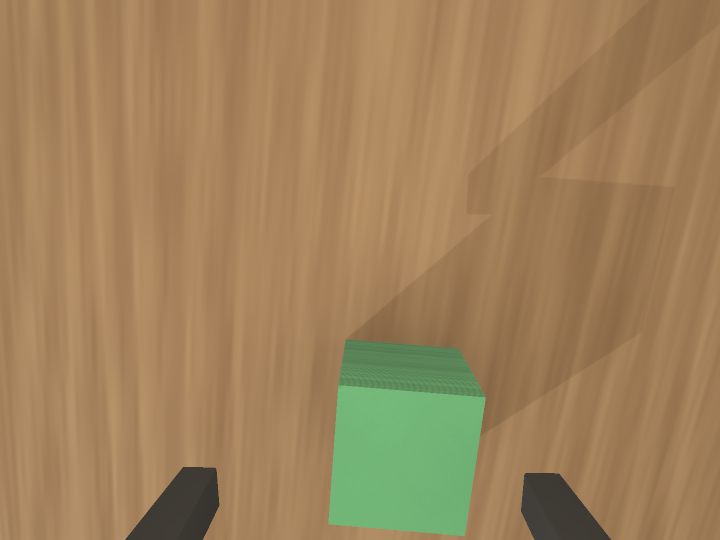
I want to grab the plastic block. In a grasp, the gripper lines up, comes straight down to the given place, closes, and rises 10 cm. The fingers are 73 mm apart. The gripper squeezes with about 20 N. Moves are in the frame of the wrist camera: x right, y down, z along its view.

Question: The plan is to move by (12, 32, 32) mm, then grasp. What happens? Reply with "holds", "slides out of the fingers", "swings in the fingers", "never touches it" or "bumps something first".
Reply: never touches it

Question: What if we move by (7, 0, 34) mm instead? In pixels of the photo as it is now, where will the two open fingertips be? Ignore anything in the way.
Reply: (276, 432) and (502, 435)

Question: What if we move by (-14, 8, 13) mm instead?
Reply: (184, 492) and (452, 497)

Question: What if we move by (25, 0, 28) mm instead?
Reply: (331, 438) and (569, 441)

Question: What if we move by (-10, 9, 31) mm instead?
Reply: (219, 464) and (450, 468)

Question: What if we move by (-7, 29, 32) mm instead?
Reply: (230, 522) and (458, 526)

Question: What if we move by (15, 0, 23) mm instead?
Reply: (296, 445) and (541, 449)
